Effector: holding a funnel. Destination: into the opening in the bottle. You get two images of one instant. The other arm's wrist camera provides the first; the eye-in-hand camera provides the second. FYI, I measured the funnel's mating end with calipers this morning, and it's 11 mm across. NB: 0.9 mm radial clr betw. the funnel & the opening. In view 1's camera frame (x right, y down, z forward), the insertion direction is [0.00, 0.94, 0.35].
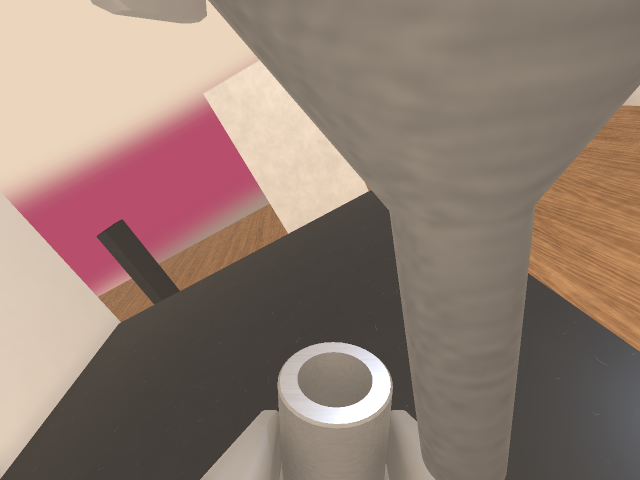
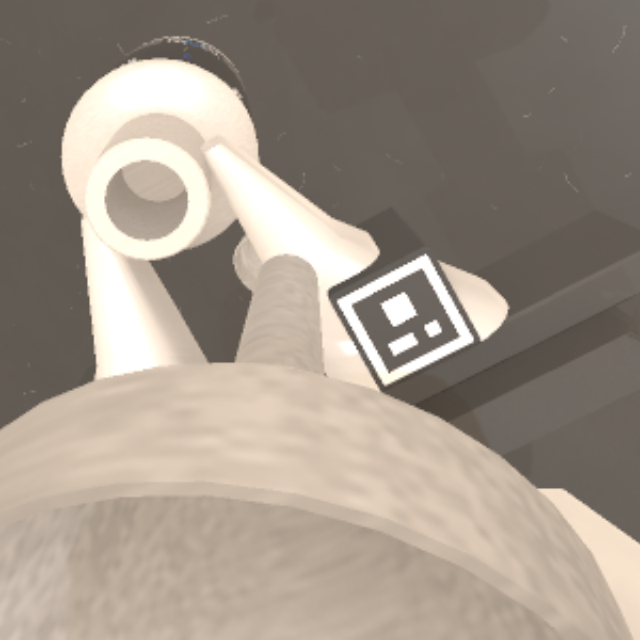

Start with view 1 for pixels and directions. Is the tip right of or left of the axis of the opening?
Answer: Right

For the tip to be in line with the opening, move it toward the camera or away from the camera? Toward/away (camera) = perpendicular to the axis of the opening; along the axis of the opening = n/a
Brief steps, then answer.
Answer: View 1: tip at (462, 454), opening at (334, 377)
View 2: tip at (287, 282), opening at (146, 200)
Let g be the gap along the axis, d the offset away from view 1's camera, and s the offset to the right in view 1
s ≈ 17.4 mm
In view 1 it looks -7.4 mm out along the axis: 0.74 g + 0.66 d - 0.13 s = -7.4
In view 2 it looks 5.1 mm out along the axis: 0.31 g - 0.79 d - 0.53 s = 5.1
Solving: g = 6.8 mm, d = -15.4 mm
So: Away

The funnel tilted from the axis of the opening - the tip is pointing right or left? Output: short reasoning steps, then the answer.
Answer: Tip at (462, 454)
30 mm back along its center line: (457, 192)
If it were straight, that would be at (515, 187)
The difference has a component of 60.2 px left
At about 13.36 px/mm, that's 60.2 / 13.36 = 4.5 mm
Its tail end leans asin(4.5 / 30) = 9° that way, so its tip points right
So: Right
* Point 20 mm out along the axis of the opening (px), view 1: (336, 270)
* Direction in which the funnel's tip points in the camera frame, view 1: [0.16, 0.93, 0.34]
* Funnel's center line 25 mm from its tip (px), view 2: (277, 385)
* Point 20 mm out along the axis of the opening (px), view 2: (131, 247)
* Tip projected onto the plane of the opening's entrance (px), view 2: (283, 264)

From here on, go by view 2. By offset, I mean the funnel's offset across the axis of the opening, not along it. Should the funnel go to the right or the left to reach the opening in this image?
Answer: The left

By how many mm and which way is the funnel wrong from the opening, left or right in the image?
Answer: 21.1 mm right

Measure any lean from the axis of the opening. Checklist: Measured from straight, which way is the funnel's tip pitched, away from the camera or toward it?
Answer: The tip is pitched 4° toward the camera.

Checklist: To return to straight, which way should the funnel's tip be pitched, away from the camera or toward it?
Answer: The tip should be pitched 4° away from the camera.
